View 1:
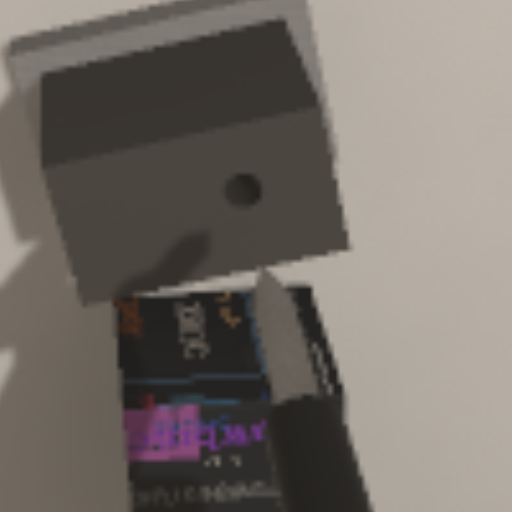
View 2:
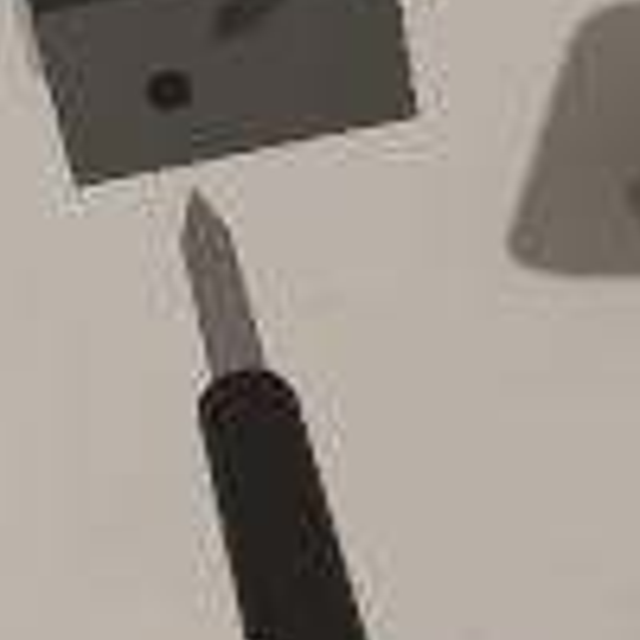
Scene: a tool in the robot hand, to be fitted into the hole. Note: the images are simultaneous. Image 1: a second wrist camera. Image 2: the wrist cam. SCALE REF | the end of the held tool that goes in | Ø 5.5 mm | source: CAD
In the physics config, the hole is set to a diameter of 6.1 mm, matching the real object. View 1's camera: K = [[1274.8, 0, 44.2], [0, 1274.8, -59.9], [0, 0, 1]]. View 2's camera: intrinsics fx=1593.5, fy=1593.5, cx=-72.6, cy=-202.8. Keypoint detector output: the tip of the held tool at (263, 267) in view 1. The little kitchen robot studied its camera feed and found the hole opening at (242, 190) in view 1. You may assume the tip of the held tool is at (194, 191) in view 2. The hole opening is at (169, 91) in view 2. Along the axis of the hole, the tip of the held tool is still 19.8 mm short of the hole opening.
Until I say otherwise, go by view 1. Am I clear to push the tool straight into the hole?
Yes. It's lined up and straight, so slide it straight in.
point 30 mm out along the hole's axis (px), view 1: (275, 311)
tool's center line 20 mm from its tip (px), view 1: (287, 360)
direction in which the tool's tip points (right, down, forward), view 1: [0.01, -0.35, 0.94]
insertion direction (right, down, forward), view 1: [0.00, -0.35, 0.94]
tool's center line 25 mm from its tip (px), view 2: (234, 353)
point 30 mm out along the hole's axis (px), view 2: (208, 254)
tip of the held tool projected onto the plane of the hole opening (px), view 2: (169, 89)
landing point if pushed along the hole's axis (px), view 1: (242, 192)
